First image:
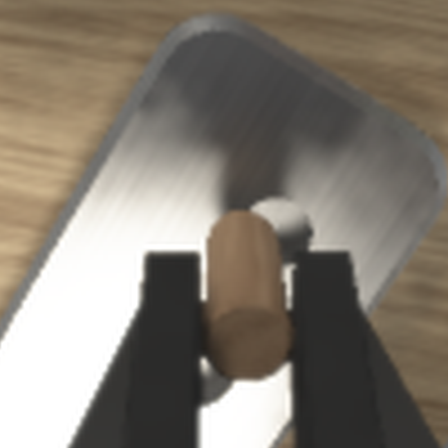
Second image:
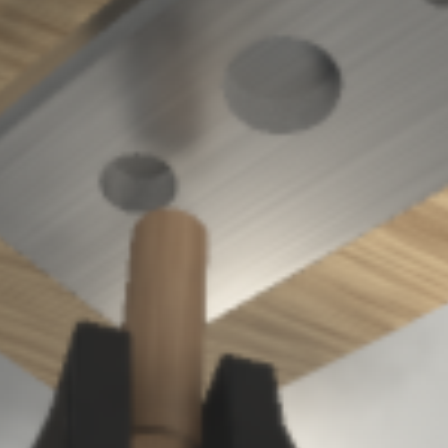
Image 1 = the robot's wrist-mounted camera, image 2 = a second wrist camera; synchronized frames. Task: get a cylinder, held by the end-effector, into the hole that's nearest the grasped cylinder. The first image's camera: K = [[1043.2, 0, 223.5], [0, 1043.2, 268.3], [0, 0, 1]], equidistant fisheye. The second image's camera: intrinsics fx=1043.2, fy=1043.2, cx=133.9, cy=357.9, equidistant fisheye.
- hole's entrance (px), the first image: [276, 234]
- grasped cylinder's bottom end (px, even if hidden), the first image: [242, 243]
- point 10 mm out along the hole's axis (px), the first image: [280, 257]
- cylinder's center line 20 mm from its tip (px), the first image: [245, 297]
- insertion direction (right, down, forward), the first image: [0.00, -0.32, 0.95]
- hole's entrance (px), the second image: [138, 184]
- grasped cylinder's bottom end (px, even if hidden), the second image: [170, 233]
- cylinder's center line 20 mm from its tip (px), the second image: [161, 359]
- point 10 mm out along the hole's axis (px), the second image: [132, 238]
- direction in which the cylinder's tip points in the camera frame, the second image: [0.07, -0.76, 0.65]
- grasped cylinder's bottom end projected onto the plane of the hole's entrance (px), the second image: [172, 197]
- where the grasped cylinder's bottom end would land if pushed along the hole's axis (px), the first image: [241, 228]
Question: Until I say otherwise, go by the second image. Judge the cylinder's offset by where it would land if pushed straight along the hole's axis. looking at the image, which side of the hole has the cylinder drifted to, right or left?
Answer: right
